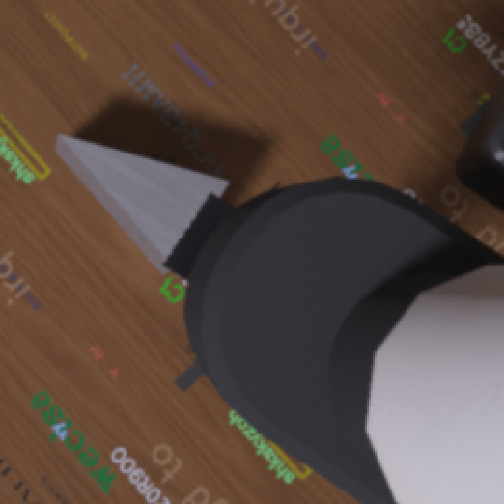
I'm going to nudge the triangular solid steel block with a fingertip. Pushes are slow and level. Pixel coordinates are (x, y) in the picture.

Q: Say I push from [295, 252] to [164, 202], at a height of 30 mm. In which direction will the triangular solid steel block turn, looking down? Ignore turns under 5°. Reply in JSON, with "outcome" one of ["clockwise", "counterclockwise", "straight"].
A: {"outcome": "straight"}
